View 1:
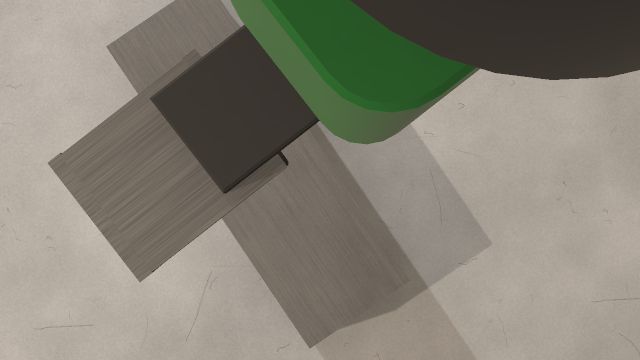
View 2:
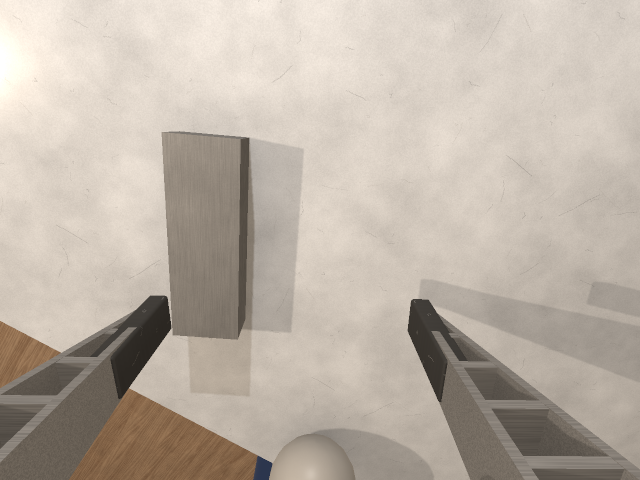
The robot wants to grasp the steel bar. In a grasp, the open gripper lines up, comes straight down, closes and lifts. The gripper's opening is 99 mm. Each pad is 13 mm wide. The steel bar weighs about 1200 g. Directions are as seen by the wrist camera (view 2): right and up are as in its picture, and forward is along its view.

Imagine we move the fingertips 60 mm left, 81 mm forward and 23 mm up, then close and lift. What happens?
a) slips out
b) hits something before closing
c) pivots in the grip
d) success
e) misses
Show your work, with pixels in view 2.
Open fingertips: (131, 250) and (284, 252)
Their height above the table: 15 mm
Way in: clear.
The fingers overlap it by 11 mm from their tips.
Width at the pads: 43 mm
Once gripped, the pads press on it head-on.
Weight: about 1200 g
Center of mass: (209, 239), 8 mm horizontally from the middle of where it's gripped
The pads can hold that.
Answer: d

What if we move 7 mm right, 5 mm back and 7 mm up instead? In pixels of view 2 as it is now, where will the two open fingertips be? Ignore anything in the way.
(182, 297) and (430, 300)

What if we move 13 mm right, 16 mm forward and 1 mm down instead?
(213, 307) and (428, 310)

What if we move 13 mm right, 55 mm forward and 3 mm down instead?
(234, 297) and (407, 300)

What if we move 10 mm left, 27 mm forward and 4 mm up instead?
(174, 293) and (374, 295)
